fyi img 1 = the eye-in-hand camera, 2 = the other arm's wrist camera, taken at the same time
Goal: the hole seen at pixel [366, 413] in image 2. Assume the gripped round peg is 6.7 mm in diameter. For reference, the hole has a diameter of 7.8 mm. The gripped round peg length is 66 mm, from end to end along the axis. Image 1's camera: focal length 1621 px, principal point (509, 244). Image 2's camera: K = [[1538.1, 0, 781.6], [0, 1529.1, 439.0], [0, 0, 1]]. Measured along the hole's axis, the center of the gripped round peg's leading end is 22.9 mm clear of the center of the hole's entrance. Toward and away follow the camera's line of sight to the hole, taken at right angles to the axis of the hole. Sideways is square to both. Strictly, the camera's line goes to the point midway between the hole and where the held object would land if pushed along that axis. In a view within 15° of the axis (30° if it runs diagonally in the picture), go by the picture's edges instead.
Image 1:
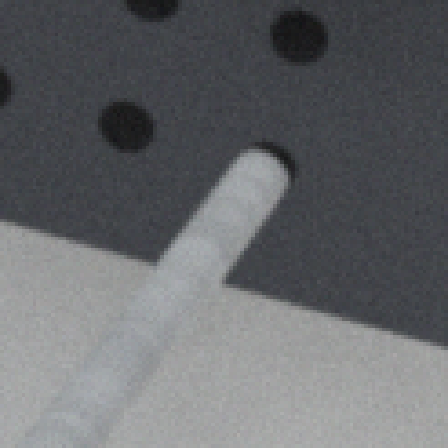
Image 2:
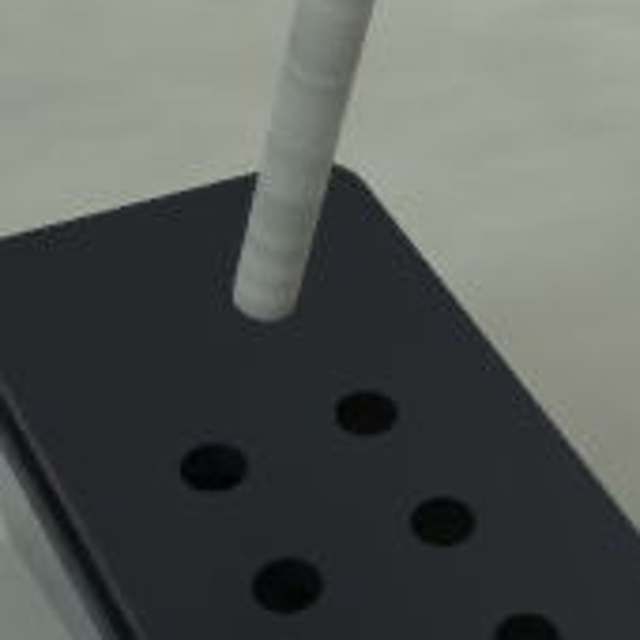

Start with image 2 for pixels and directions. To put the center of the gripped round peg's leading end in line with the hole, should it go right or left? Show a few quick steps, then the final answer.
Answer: Tip at (263, 299), hole at (366, 413)
Gap along the axis ≈ 22.9 mm
Pushed straight in, it lands at (272, 433)
Its miss has a component of 94.6 px left
Scale that way ≈ 8.4 px/mm
Offset = 94.6 / 8.4 = 11.3 mm
=> Right
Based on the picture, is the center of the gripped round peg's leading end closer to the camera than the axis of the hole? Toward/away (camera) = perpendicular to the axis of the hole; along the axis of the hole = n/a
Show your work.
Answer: Image 2: tip at (263, 299), hole at (366, 413)
Image 1: tip at (262, 173), hole at (268, 167)
Let g be the gap along the axis, d the offset away from image 2's camera, and s the offset to the right in image 2
s ≈ -11.3 mm
In image 2 it looks 12.7 mm out along the axis: 0.67 g + 0.74 d + 0.03 s = 12.7
In image 1 it looks -0.4 mm across the axis (right is positive): 0.97 d - 0.23 s = -0.4
Solving: g = 22.9 mm, d = -3.1 mm
=> Yes
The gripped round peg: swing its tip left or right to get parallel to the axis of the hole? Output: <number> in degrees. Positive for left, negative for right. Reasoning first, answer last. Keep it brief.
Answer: Tip at (263, 299)
30 mm back along its center line: (312, 99)
If it were straight, that would be at (249, 79)
The difference has a component of 62.8 px right
At about 10.75 px/mm, that's 62.8 / 10.75 = 5.8 mm
Its back end leans asin(5.8 / 30) = 11° that way, so its tip points left
=> -11
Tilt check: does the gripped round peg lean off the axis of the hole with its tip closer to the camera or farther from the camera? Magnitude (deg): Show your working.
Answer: If it were straight, the gripped round peg would be seen about 46° from end-on
It's seen about 43° from end-on
Its back end leans 46 - 43 = 3° closer to the camera, so its tip points farther from the camera
=> Farther, 3°
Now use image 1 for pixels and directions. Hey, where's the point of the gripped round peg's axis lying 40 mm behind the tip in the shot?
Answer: (110, 380)
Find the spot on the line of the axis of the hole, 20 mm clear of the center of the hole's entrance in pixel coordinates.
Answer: (233, 237)
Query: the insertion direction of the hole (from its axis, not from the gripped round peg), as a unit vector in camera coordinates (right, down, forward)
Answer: [0.08, -0.48, 0.88]
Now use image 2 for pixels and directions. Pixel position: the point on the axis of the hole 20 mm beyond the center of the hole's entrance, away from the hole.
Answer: (366, 299)
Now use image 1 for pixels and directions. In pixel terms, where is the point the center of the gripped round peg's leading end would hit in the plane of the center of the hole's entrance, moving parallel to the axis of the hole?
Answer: (300, 97)
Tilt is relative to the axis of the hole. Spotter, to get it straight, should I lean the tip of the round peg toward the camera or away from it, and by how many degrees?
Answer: Away from the camera, 10°
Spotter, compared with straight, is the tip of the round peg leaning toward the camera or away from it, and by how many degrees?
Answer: Toward the camera, 10°
